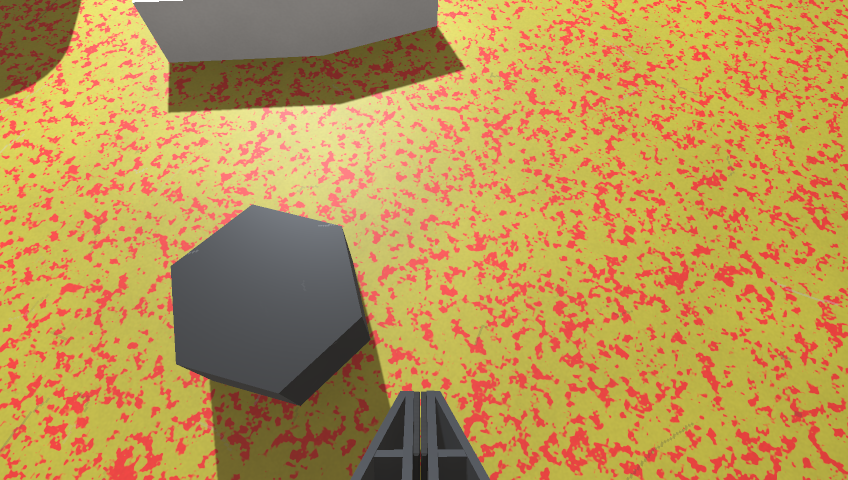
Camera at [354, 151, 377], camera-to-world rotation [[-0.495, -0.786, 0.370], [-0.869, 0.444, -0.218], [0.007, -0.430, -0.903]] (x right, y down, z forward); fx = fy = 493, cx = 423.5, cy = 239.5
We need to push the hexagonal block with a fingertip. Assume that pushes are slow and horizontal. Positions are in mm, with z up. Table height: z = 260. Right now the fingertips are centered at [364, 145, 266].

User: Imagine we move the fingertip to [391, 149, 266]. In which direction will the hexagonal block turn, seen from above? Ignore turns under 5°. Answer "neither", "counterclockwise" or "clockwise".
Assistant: counterclockwise
